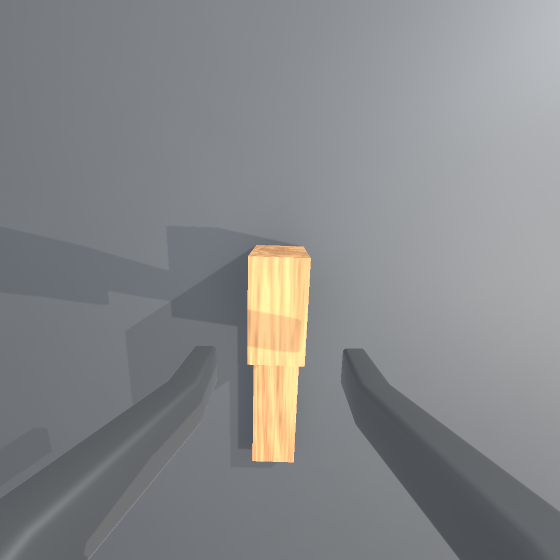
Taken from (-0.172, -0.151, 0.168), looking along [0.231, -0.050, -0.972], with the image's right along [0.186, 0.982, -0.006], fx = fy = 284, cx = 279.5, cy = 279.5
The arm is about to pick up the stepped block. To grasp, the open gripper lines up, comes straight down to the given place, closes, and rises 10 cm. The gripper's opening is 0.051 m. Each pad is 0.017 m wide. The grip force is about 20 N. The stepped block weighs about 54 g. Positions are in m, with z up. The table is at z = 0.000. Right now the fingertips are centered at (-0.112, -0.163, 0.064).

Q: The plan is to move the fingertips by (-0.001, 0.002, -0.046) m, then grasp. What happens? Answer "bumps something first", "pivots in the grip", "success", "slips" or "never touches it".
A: success

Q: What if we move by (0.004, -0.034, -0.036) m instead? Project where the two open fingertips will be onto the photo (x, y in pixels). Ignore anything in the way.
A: (172, 347) and (267, 348)

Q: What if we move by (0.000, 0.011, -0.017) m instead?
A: (248, 342) and (358, 343)

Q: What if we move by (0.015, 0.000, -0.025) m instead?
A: (234, 364) and (335, 366)

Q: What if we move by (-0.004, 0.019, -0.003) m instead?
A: (260, 344) and (384, 346)
